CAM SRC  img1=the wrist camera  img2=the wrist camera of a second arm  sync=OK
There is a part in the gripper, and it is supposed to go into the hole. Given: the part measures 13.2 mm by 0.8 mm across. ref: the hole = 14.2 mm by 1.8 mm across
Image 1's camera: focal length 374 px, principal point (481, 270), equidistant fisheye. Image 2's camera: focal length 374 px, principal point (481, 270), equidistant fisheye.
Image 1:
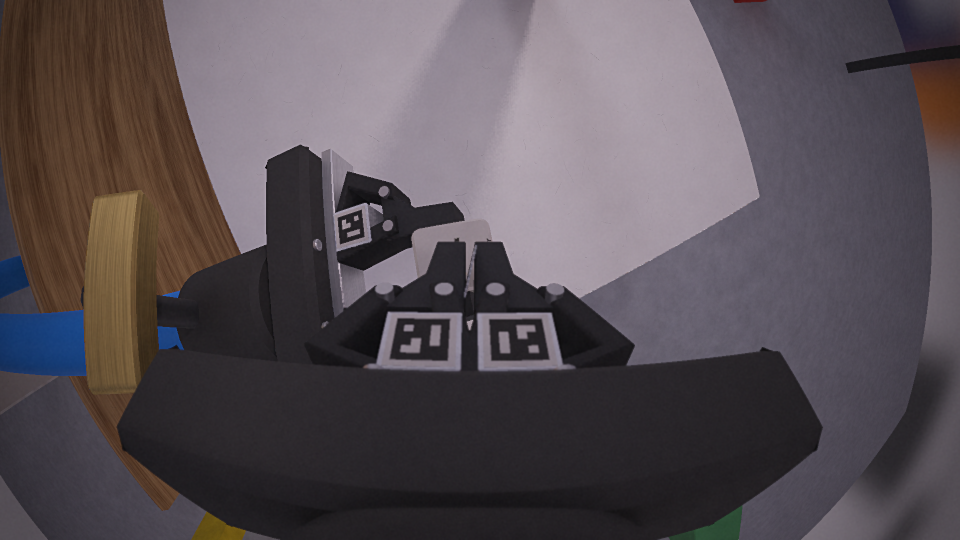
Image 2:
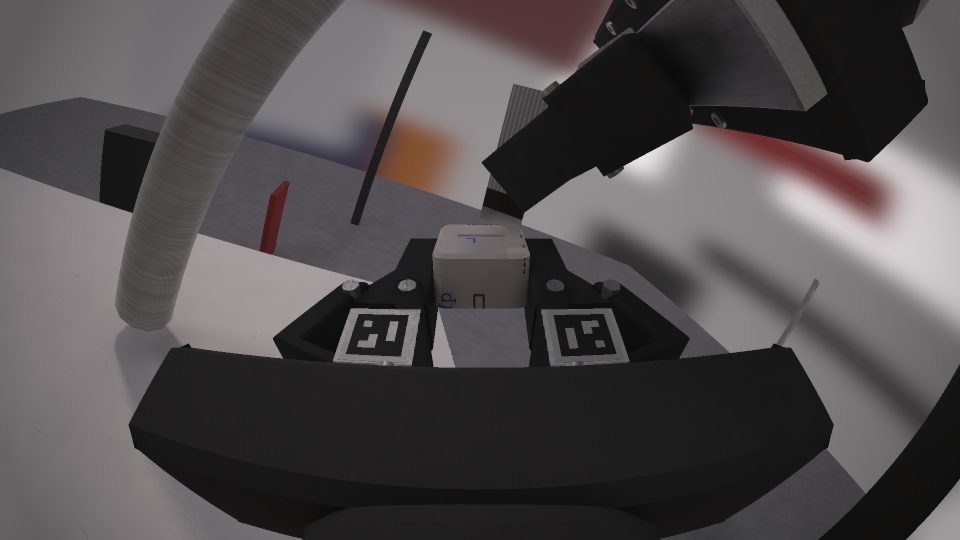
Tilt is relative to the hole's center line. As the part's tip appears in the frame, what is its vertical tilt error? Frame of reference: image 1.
Tip tilted up

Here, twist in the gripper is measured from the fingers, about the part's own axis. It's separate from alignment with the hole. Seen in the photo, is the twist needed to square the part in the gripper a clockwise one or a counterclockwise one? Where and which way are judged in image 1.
It's a counterclockwise twist.

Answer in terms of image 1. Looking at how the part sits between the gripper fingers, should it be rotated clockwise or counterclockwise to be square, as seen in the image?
Counterclockwise

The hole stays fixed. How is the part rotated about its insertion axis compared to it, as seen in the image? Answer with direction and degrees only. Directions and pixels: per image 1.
clockwise 23 degrees

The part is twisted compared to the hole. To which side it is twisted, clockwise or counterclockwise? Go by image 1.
Clockwise

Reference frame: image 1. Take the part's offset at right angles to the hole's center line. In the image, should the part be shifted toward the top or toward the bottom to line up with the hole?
Toward the top

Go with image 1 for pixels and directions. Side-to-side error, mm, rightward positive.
4 mm
